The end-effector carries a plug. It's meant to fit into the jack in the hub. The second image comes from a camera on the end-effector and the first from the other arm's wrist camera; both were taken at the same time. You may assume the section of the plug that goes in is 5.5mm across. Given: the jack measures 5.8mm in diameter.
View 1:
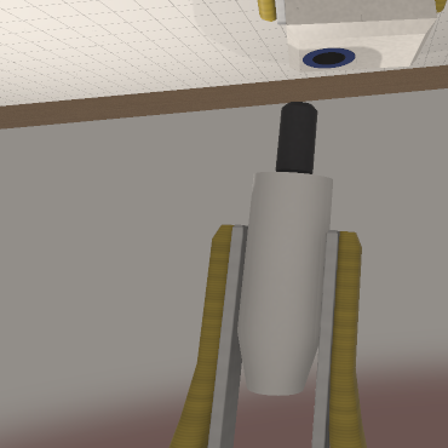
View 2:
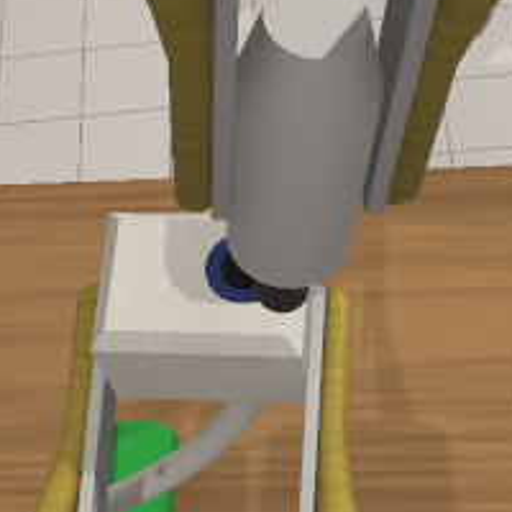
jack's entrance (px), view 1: (329, 58)
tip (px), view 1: (300, 104)
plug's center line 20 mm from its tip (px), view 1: (288, 240)
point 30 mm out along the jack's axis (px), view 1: (344, 235)
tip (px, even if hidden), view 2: (280, 293)
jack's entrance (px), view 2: (245, 267)
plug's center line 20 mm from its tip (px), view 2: (295, 176)
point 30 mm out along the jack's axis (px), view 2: (206, 105)
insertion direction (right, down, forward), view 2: [0.10, 0.35, 0.93]
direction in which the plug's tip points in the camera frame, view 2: [-0.05, 0.39, 0.92]
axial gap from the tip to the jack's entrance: 10.8 mm
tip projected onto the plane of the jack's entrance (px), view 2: (289, 338)
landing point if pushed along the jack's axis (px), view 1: (295, 39)

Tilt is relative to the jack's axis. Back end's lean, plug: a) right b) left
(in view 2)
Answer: a

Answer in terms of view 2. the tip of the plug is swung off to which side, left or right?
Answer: left

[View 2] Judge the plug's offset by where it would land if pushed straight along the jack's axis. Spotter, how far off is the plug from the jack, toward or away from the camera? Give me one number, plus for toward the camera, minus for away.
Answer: +9.8 mm

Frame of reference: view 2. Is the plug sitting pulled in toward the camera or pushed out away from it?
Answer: Pulled in toward the camera, 9.8 mm.

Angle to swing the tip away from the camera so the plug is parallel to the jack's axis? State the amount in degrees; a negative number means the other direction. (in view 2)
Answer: 0.8

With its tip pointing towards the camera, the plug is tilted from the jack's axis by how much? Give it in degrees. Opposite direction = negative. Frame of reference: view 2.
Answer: 0.8

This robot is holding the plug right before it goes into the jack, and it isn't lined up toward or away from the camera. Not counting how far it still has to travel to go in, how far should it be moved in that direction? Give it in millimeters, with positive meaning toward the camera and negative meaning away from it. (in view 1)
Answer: -8.9 mm

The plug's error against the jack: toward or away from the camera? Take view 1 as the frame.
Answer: Toward

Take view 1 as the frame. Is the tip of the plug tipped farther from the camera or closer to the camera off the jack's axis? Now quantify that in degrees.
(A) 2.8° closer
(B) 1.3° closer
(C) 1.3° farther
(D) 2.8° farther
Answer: A

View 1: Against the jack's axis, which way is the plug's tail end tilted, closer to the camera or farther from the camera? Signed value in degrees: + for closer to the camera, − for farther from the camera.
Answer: -2.8
